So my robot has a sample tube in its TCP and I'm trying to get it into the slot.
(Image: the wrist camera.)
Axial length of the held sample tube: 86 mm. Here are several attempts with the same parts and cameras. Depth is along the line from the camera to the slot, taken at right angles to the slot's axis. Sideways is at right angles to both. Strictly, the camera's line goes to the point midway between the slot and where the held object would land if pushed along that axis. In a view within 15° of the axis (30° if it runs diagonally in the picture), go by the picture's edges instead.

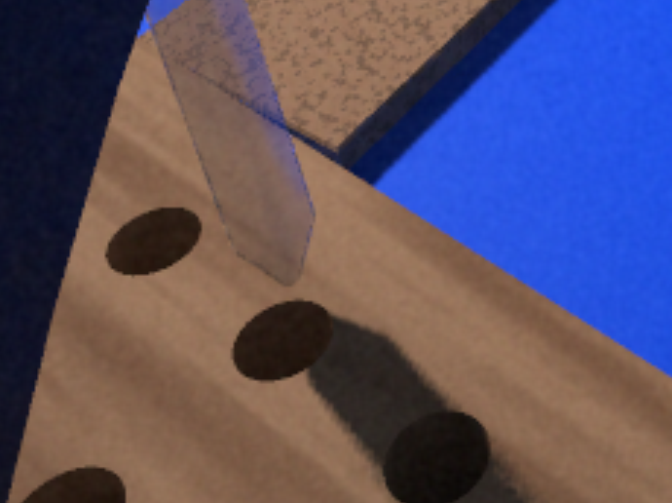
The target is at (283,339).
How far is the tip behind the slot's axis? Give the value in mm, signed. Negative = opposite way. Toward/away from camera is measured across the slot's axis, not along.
5
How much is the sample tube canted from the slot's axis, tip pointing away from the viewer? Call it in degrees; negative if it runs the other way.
1

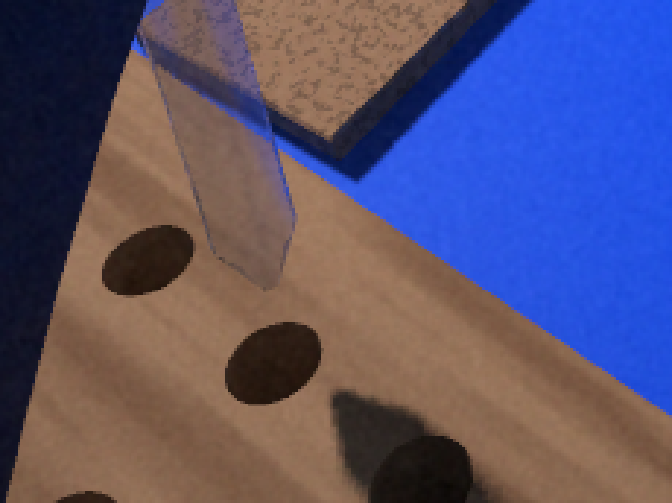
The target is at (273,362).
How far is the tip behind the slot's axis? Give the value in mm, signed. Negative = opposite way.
2

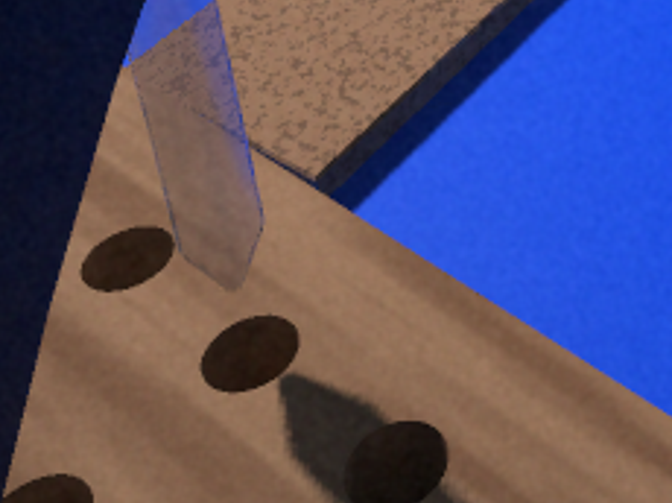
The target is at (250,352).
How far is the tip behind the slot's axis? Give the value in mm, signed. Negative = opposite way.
2
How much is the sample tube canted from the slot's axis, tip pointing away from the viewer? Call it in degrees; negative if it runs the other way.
4

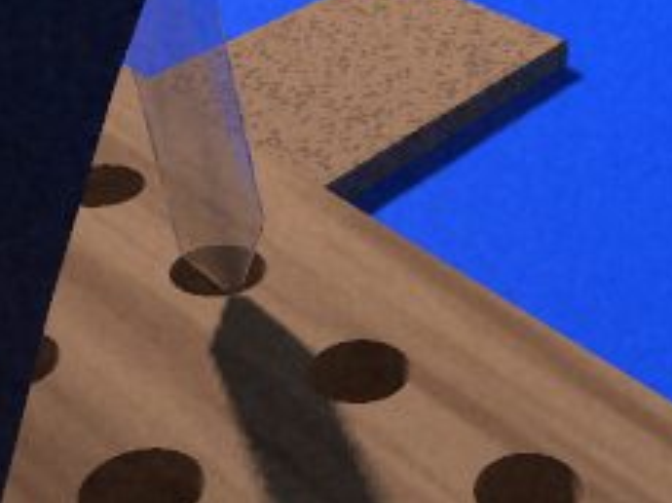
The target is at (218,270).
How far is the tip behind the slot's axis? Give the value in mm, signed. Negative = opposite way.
-4
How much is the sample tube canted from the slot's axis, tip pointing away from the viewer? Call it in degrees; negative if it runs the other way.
16

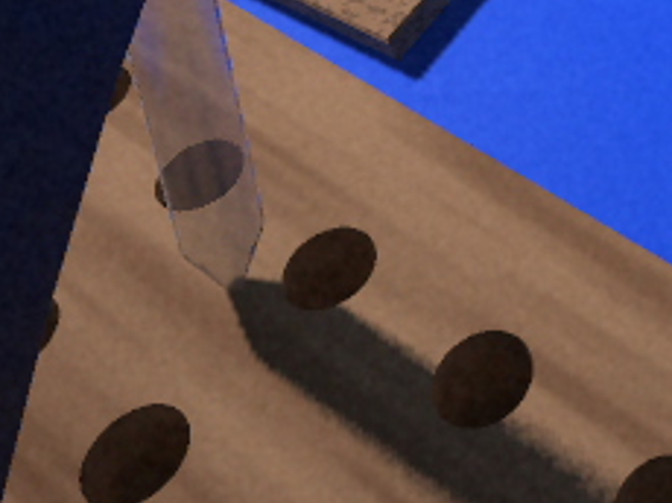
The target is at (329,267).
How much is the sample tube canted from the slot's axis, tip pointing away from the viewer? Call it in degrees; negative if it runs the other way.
-2

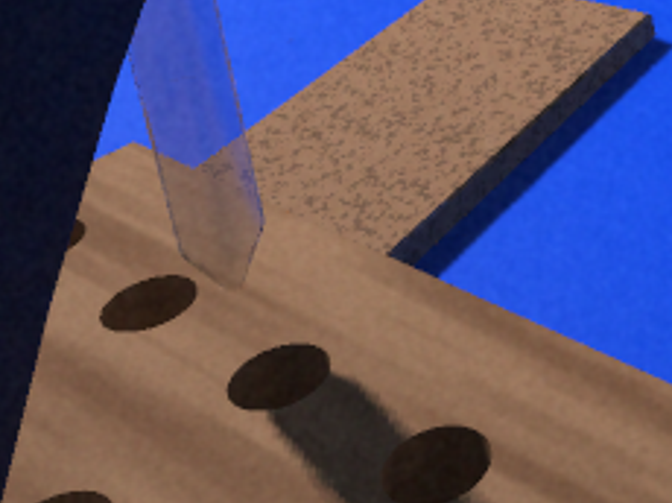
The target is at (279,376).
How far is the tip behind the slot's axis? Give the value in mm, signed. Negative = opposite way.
9
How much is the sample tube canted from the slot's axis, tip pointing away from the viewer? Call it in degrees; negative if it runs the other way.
15

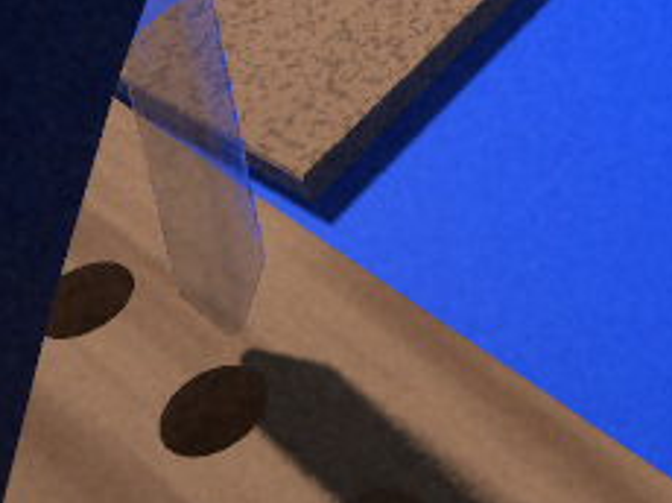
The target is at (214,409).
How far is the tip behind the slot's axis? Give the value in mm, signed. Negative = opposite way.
6
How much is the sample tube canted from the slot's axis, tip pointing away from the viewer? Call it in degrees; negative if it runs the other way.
-3

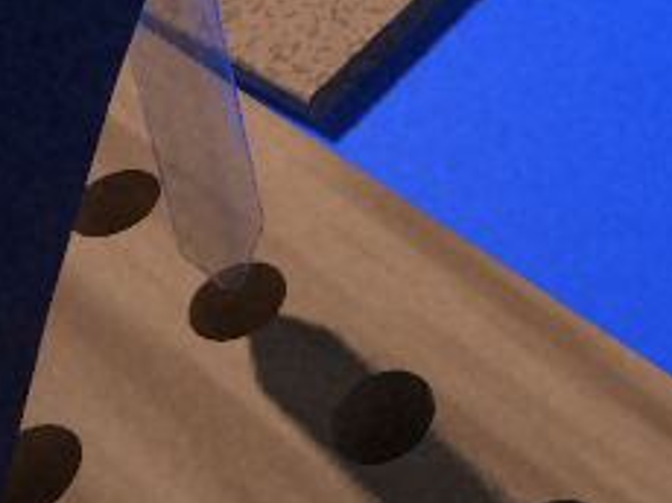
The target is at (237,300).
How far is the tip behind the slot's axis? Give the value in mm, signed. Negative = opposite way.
0
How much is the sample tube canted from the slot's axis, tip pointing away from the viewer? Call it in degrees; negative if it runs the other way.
0
